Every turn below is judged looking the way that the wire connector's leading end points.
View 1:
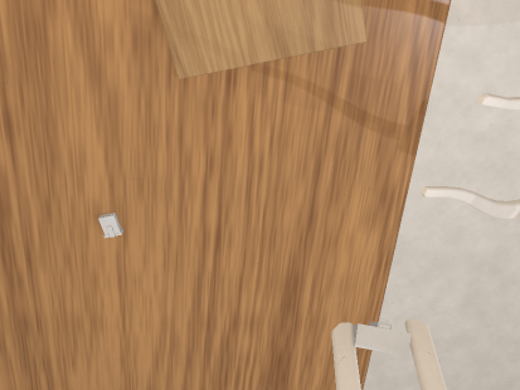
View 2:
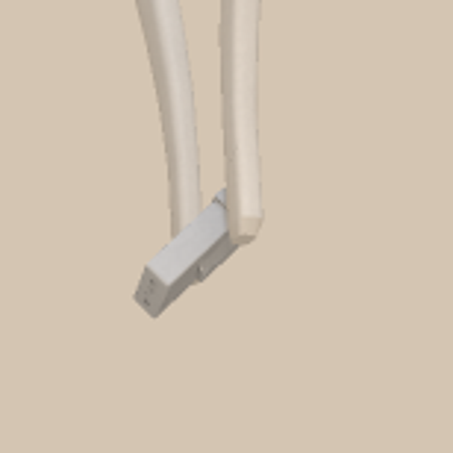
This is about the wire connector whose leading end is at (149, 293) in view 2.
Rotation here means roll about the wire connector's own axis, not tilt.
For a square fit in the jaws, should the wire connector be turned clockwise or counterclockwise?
counterclockwise
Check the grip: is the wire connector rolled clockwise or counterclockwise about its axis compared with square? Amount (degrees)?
clockwise, 13°
